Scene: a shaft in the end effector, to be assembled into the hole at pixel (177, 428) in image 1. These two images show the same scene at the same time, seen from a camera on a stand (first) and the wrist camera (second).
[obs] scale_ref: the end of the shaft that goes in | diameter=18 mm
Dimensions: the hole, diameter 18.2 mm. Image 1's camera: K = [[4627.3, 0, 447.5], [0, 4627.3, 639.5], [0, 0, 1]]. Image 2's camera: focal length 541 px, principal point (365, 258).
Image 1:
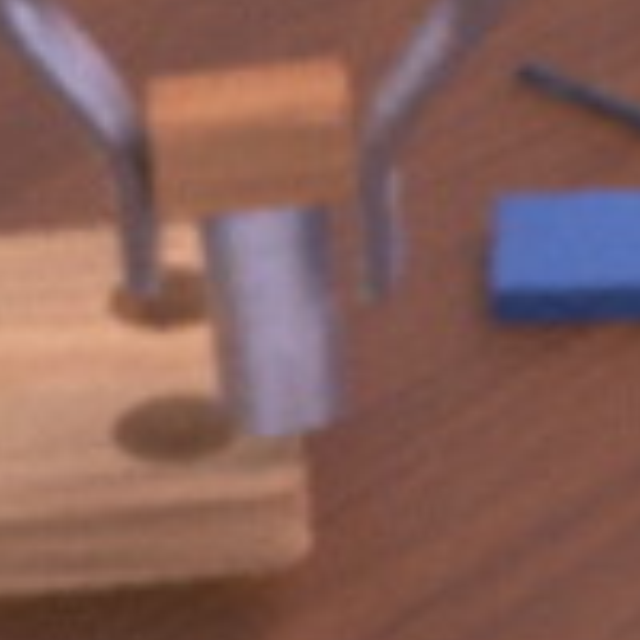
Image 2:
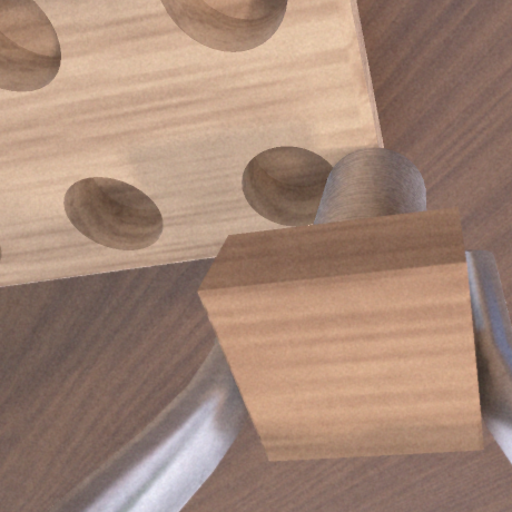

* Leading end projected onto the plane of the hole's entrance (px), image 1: (287, 428)
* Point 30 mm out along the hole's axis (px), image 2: (271, 314)
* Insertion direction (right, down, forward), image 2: [0.00, -0.70, 0.72]
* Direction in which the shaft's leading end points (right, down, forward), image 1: [0.10, 0.91, 0.40]
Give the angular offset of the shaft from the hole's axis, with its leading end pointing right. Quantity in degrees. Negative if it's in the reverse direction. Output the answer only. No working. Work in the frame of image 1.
2
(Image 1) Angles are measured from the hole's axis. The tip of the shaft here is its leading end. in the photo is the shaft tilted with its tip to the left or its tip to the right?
right
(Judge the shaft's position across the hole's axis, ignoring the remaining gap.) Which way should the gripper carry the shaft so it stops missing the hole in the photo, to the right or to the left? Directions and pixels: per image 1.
It should carry it to the left.
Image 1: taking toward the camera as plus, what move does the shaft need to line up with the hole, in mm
-2.4 mm
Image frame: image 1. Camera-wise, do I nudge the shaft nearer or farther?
farther
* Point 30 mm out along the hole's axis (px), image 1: (158, 242)
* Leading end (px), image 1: (286, 417)
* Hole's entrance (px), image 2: (291, 188)
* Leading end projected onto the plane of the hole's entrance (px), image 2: (375, 186)
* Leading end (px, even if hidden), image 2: (375, 192)
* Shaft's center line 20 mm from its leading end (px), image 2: (368, 251)
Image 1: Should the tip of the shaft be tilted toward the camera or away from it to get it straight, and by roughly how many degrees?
Away from the camera, 12°
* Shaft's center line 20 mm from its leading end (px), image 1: (269, 281)
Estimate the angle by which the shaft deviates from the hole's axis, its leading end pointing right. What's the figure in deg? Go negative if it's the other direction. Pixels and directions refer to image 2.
5
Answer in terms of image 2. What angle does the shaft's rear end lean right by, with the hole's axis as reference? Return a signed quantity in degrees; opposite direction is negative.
-5
